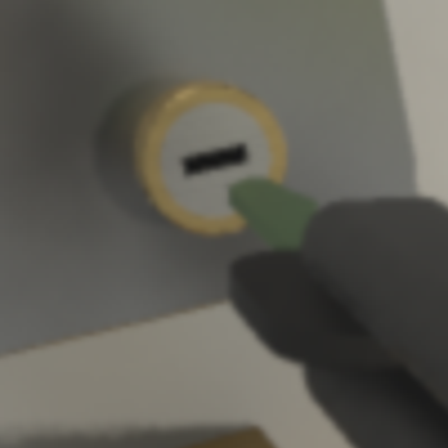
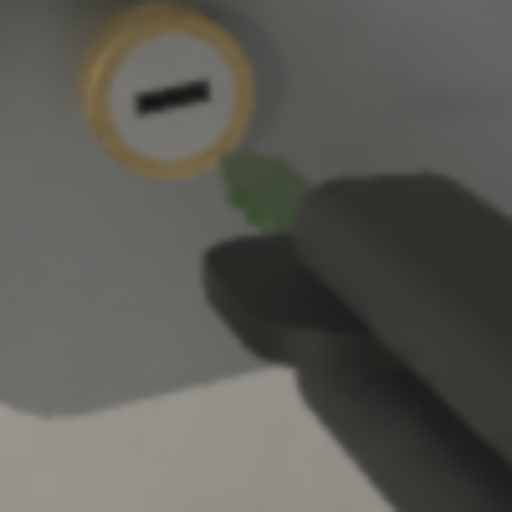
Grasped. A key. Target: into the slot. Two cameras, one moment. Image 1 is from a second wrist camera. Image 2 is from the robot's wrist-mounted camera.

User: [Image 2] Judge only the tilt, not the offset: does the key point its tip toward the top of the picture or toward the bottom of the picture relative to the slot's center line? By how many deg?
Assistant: 4 degrees down
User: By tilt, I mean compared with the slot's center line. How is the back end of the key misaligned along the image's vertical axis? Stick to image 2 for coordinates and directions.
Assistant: Tilted up
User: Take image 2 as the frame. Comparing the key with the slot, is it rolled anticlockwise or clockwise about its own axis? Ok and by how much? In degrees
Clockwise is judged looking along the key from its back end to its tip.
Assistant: 10 degrees clockwise
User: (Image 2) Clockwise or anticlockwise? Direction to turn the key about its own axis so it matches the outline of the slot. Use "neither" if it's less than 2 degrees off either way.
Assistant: Anticlockwise
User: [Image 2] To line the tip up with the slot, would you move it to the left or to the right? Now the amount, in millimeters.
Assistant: 1 mm left
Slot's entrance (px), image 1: x=215, y=159
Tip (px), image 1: x=254, y=186
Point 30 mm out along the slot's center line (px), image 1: x=285, y=207
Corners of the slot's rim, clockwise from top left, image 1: x=180, y=157, x=245, y=142, x=249, y=162, x=184, y=177
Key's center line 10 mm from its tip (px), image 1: x=281, y=210
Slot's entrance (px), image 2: x=172, y=97
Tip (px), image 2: x=233, y=161
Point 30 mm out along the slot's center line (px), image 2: x=258, y=191
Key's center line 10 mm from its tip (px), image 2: x=263, y=189
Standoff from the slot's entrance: 20 mm
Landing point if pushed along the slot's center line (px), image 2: x=178, y=101
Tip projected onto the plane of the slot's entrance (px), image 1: x=210, y=156
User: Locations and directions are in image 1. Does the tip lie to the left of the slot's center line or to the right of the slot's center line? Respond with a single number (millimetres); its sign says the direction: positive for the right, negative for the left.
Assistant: -1
